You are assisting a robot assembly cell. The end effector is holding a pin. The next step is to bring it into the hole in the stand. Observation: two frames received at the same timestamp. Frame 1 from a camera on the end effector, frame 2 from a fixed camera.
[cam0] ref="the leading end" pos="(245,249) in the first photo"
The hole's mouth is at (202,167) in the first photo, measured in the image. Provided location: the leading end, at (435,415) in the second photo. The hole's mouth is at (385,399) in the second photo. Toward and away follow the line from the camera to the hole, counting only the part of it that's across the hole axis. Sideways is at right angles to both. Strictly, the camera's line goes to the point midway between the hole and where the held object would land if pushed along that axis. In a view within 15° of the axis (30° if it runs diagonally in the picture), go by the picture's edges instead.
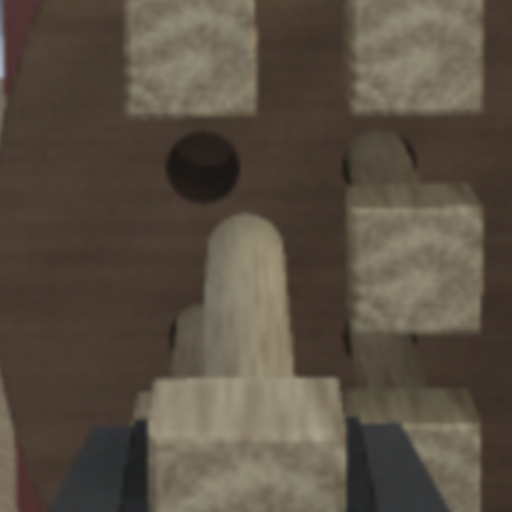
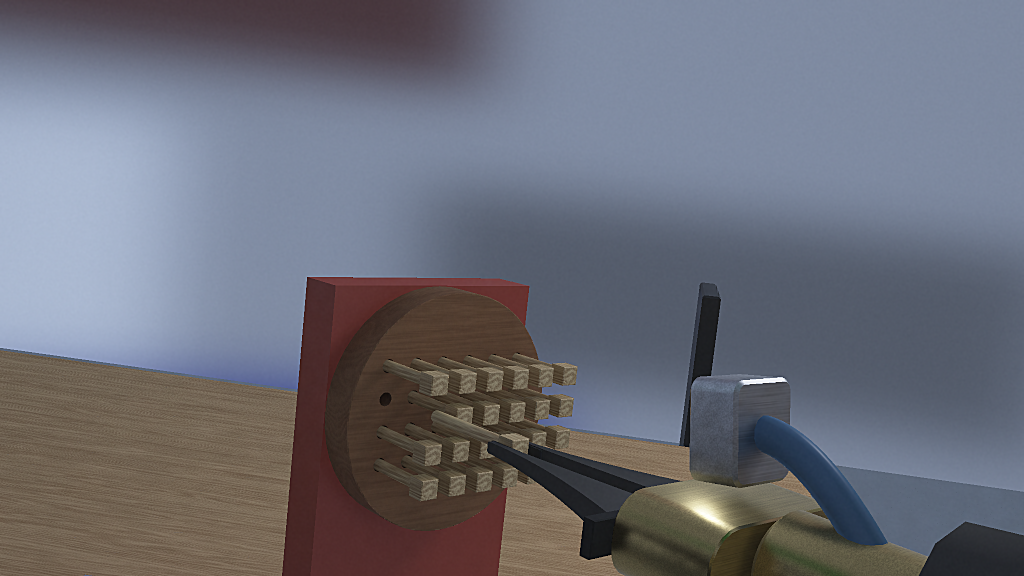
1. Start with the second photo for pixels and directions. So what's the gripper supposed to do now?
Shift the pin 2 mm toward the bottom of the picture and 4 mm to the near side. Then slide it straight in.
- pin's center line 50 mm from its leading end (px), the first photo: (246,423)
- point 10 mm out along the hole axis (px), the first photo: (201,186)
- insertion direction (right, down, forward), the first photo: [0.01, -0.15, 0.99]
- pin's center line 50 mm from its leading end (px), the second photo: (495,440)
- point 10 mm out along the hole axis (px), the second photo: (395,403)
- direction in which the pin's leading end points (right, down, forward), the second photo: [-0.65, -0.16, 0.75]
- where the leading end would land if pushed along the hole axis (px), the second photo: (392,397)
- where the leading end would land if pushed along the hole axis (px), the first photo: (244,163)
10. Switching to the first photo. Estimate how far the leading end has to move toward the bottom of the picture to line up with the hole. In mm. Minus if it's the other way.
1
